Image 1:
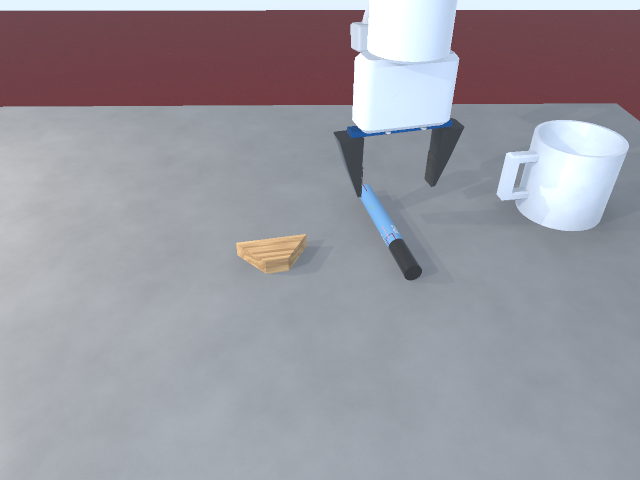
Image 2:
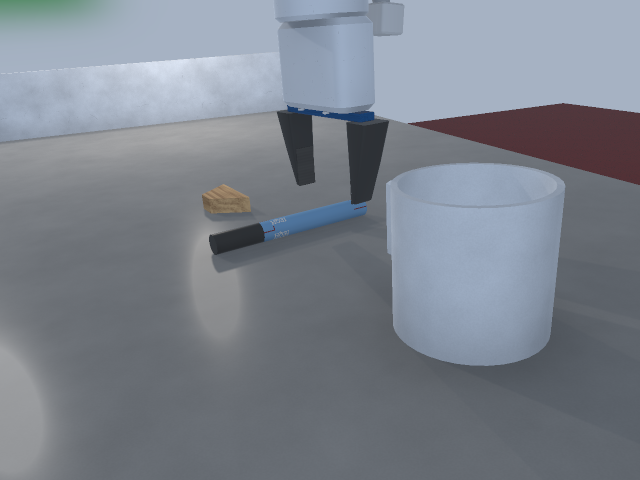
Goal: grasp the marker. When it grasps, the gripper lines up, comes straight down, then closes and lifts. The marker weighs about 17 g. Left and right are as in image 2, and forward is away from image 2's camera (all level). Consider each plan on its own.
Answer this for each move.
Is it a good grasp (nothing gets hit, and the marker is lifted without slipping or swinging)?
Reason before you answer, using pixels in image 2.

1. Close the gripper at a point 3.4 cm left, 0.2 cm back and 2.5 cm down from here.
Open fingertips: (271, 214) and (317, 236)
Their height above the table: 0.7 cm
Way in: clear.
The fingers overlap it by 0.9 cm from their tips.
Width at the pads: 1.6 cm
Once gripped, the pads press on it head-on.
Weight: about 17 g
Center of mass: (292, 224), 0.0 cm horizontally from the middle of where it's gripped
The pads can hold that.
Answer: Yes

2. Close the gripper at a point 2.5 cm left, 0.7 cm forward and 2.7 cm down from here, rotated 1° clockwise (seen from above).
Open fingertips: (282, 213) and (327, 234)
Their height above the table: 0.5 cm
Way in: clear.
The fingers overlap it by 1.1 cm from their tips.
Width at the pads: 1.5 cm
Once gripped, the pads press on it head-on.
Weight: about 17 g
Center of mass: (292, 224), 1.2 cm horizontally from the middle of where it's gripped
The pads can hold that.
Answer: Yes
